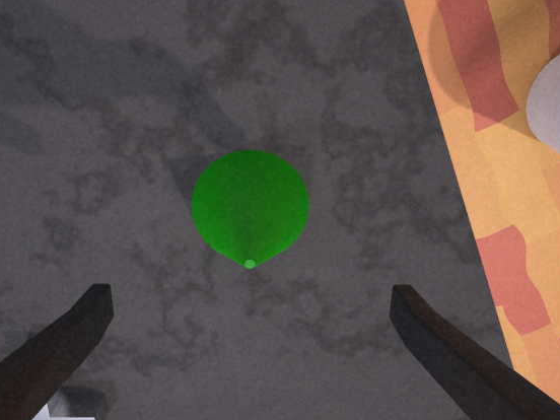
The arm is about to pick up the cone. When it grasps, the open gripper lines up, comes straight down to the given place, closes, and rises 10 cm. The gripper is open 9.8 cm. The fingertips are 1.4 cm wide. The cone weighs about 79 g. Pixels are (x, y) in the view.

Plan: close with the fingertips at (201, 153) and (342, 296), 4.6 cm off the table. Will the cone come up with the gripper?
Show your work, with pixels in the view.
Way in: clear.
The fingers overlap it by 1.6 cm from their tips.
They meet a corner or a slope.
That's too steep for friction to hold.
Answer: No
